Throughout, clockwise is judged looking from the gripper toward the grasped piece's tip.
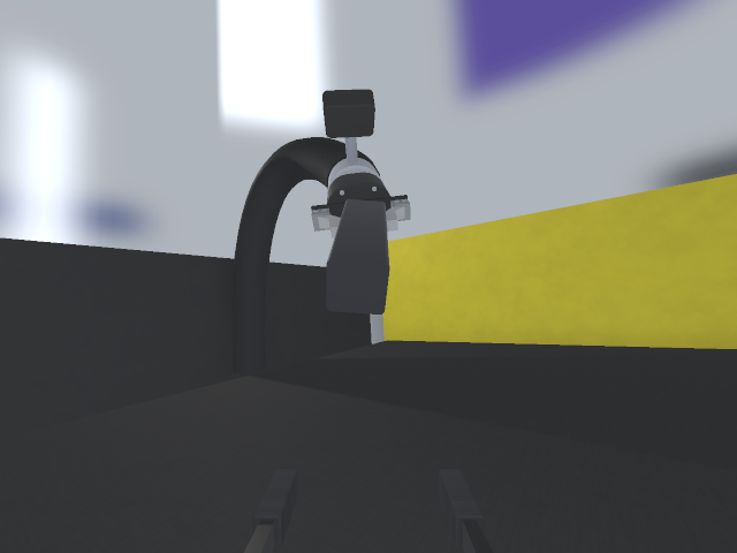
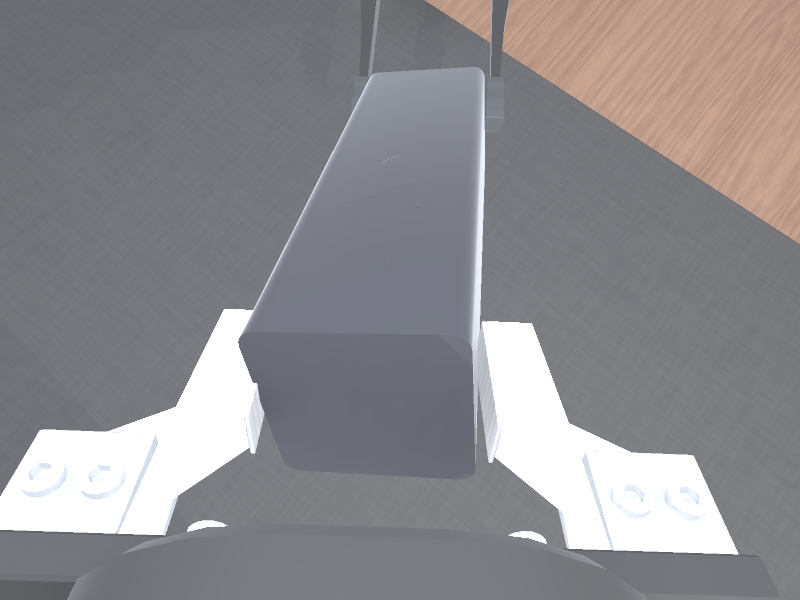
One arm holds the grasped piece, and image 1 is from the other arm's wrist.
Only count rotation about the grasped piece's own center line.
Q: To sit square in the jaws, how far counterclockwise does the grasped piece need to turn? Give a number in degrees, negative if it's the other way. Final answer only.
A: -9
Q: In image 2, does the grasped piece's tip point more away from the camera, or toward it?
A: Away
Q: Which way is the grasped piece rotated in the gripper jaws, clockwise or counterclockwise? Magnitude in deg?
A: Counterclockwise, 9°
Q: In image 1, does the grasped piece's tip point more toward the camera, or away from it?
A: Toward
